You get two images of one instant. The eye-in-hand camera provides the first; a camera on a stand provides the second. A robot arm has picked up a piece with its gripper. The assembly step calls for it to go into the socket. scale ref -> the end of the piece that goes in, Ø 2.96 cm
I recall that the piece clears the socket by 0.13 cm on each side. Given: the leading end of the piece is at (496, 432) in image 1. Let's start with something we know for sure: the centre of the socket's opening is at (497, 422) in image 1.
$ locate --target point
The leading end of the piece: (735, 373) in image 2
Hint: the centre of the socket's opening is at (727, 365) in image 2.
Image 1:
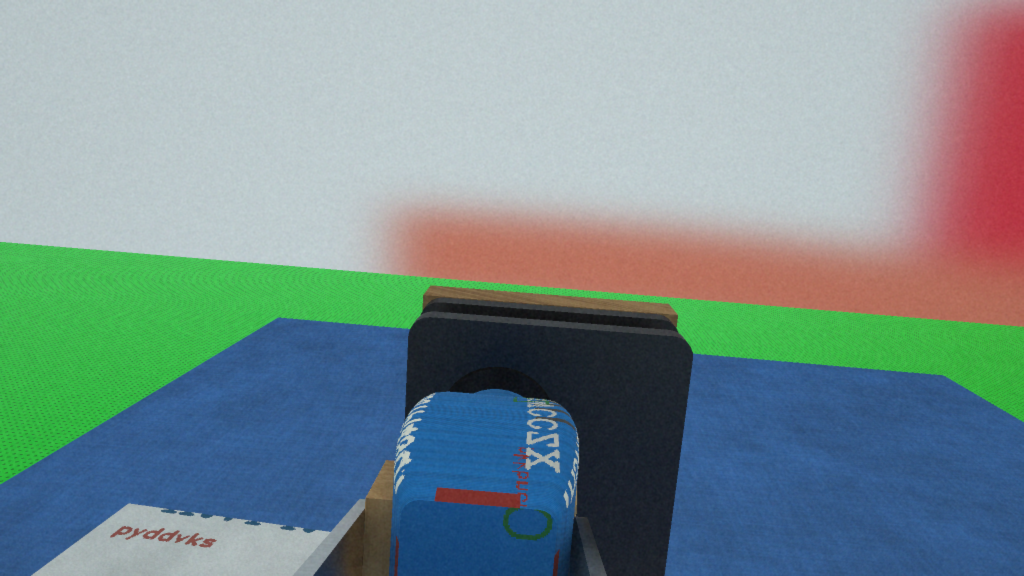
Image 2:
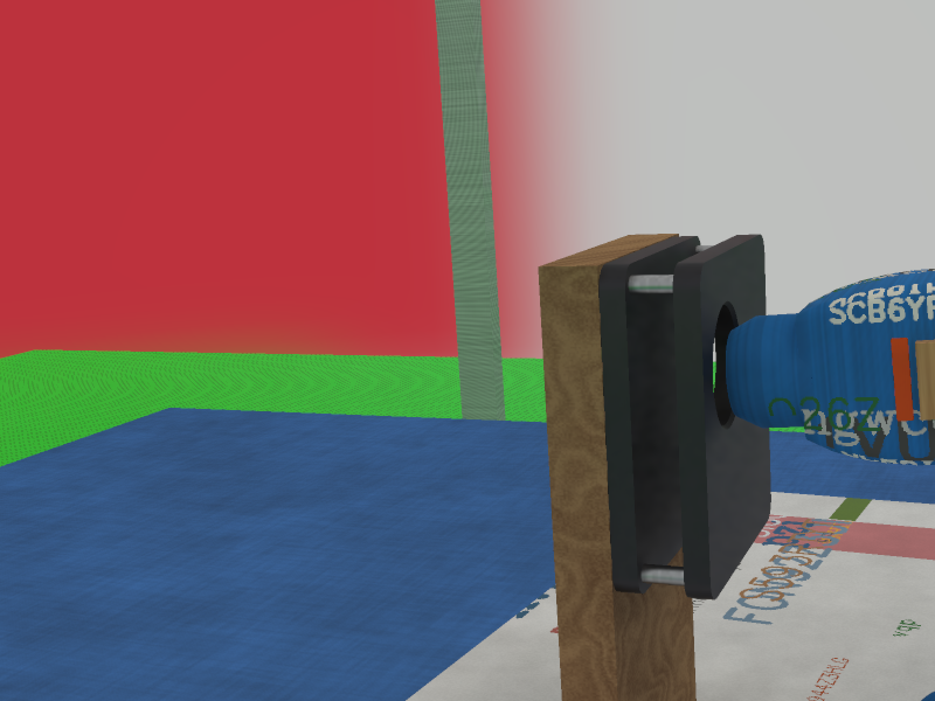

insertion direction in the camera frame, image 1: [0.04, -0.20, 0.98]
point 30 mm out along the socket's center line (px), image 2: (843, 366)
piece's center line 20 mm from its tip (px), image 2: (812, 369)
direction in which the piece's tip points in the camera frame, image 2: [-0.91, 0.05, 0.40]
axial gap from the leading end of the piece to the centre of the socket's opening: 2 mm
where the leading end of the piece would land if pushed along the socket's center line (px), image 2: (727, 372)
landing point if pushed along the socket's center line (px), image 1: (497, 429)

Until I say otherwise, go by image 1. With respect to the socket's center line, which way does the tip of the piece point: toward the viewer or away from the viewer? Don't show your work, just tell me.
away

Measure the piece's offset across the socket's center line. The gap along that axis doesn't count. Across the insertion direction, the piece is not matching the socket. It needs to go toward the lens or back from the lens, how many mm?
Toward the lens, 2 mm.

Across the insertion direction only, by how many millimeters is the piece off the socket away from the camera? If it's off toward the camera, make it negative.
+2 mm

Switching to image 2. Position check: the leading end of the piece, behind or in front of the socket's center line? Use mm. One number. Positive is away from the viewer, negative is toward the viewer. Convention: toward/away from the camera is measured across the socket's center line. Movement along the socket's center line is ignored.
1

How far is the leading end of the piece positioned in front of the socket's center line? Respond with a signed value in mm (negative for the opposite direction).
-1
